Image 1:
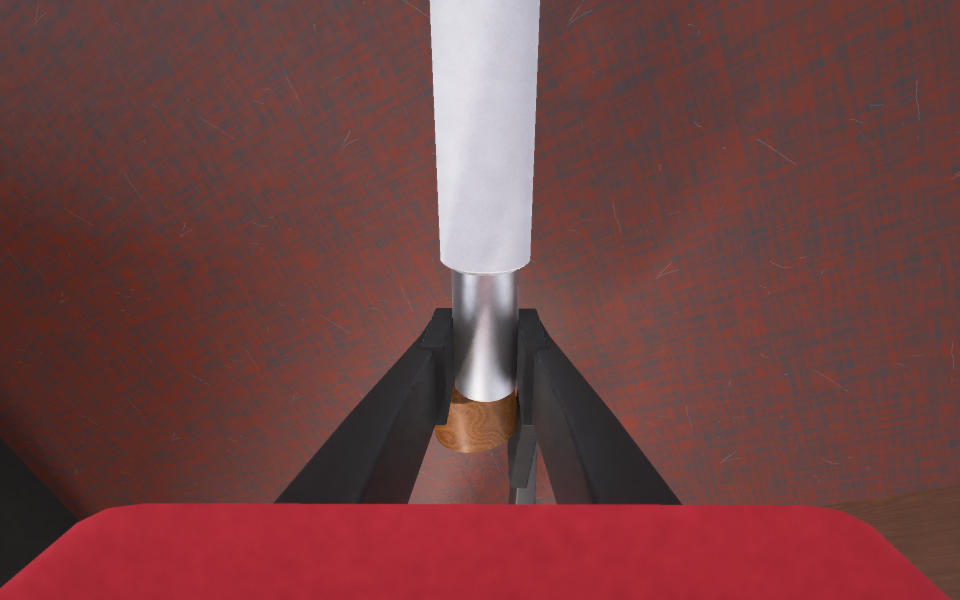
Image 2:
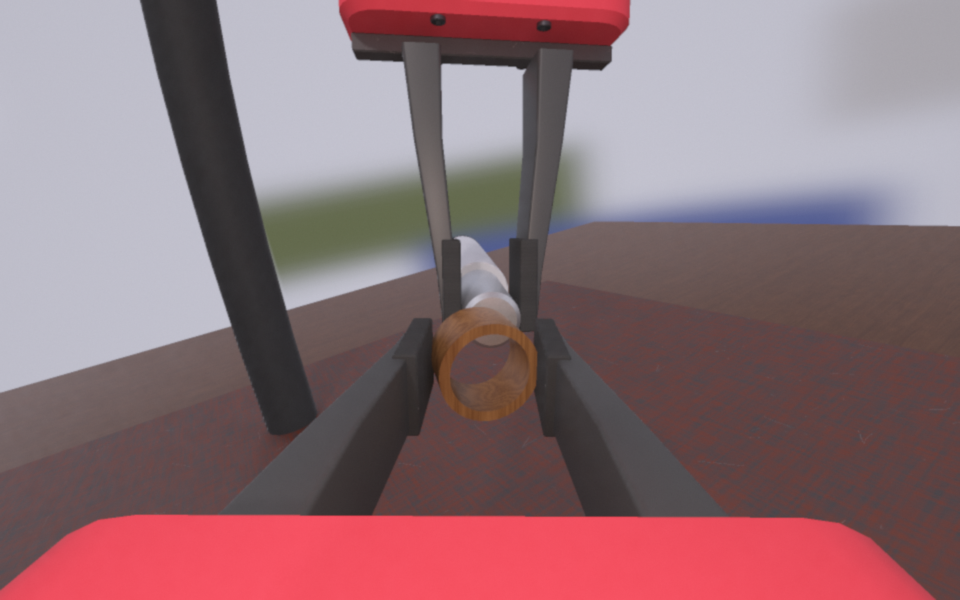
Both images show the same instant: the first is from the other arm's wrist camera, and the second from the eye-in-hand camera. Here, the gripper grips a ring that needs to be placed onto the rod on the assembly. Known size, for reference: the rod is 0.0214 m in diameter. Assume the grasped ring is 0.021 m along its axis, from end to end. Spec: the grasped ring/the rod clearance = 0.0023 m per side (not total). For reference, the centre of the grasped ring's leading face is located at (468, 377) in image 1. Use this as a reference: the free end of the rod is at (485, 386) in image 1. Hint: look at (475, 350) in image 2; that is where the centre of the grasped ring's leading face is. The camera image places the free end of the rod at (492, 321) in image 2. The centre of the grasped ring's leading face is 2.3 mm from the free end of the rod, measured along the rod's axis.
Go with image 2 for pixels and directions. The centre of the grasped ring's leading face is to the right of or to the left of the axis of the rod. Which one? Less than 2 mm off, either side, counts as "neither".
Left
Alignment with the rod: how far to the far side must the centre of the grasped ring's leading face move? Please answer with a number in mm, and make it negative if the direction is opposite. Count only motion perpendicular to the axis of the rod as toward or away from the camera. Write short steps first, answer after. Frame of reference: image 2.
Image 2: leading end at (475, 350), rod at (492, 321)
Image 1: leading end at (468, 377), rod at (485, 386)
Let g be the gap along the axis, d the offset away from image 2's camera, and s the offset to the right in image 2
s ≈ -9.2 mm
In image 2 it looks 6.9 mm out along the axis: 0.33 g + 0.94 d + 0.08 s = 6.9
In image 1 it looks -3.5 mm out along the axis: 0.84 g - 0.52 d + 0.18 s = -3.5
Solving: g = 2.3 mm, d = 7.3 mm
So: -7.3
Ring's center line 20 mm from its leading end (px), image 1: (476, 421)
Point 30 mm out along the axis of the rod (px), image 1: (485, 454)
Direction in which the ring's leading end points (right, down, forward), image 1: [-0.13, -0.92, -0.37]
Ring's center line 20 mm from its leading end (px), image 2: (489, 372)
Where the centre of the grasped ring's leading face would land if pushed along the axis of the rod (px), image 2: (474, 348)
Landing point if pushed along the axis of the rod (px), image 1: (468, 371)
